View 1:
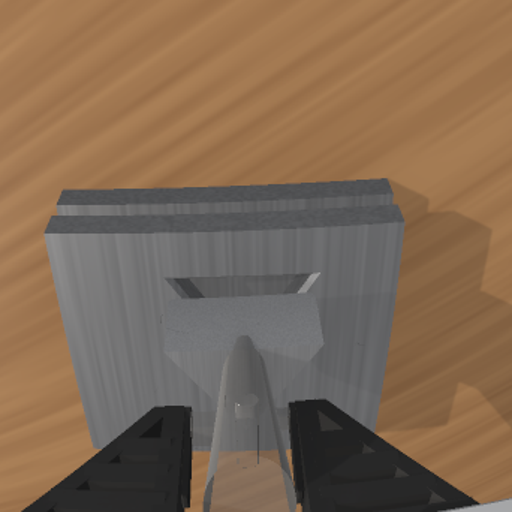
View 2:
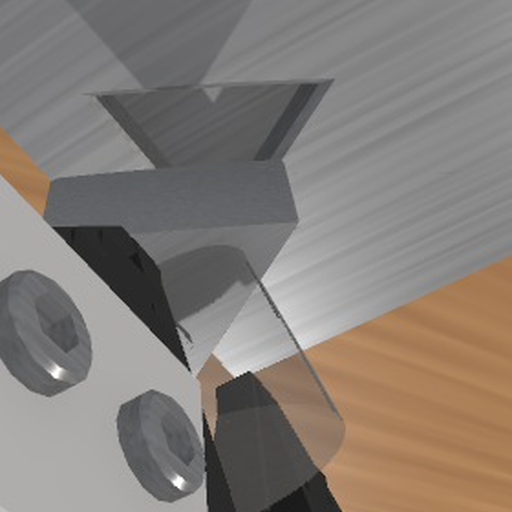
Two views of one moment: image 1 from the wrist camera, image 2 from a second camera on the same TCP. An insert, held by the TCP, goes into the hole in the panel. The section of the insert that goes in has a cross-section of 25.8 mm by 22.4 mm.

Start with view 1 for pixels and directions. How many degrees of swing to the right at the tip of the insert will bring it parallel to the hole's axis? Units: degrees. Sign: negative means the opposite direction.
+1.4
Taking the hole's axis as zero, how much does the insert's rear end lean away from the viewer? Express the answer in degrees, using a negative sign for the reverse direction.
+2.4
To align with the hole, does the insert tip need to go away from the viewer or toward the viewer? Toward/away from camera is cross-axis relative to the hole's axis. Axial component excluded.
Away
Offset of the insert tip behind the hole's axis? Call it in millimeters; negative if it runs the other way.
-5.9
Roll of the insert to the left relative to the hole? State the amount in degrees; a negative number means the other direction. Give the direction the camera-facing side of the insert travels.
+0.2
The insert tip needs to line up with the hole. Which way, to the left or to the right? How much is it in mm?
0.2 mm right
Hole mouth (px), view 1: [243, 309]
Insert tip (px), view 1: [242, 324]
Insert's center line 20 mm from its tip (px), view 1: [246, 408]
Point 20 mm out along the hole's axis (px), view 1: [244, 381]
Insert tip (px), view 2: [172, 220]
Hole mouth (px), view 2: [211, 147]
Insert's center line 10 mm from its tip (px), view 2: [173, 271]
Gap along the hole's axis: 11.0 mm
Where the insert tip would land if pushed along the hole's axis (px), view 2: [172, 170]
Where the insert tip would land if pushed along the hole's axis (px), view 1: [241, 287]
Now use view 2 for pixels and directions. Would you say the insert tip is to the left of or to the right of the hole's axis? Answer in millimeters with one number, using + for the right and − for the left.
-4.9
